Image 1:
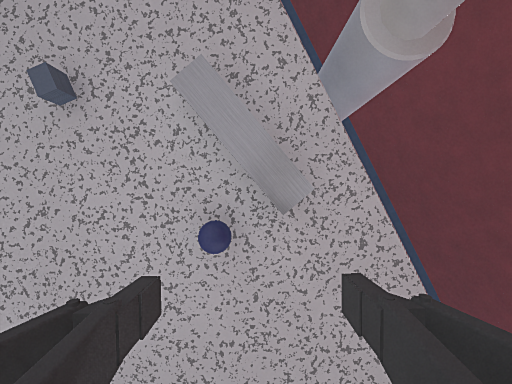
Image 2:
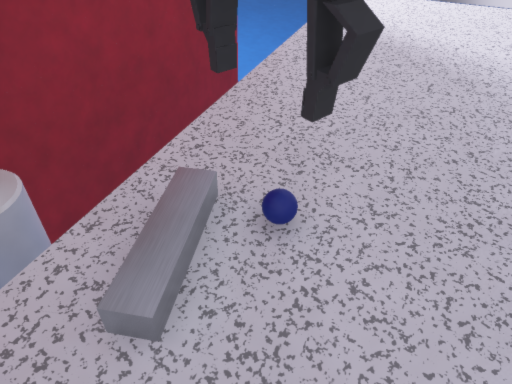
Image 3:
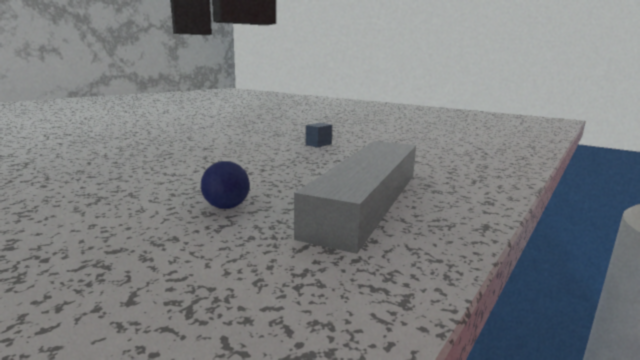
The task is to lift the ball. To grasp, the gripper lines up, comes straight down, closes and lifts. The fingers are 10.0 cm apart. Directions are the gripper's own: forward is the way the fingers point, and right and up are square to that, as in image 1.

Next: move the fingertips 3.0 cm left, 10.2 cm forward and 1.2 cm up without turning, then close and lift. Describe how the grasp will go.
It's held firmly, and lifts cleanly.

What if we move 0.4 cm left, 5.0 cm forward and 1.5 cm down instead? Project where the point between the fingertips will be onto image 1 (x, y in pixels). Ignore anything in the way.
[247, 282]

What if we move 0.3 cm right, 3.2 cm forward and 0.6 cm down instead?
[256, 280]

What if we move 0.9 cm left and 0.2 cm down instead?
[234, 297]

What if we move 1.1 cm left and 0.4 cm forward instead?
[232, 290]

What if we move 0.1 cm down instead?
[250, 294]

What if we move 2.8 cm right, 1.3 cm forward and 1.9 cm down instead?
[297, 313]

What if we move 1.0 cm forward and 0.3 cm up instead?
[251, 280]
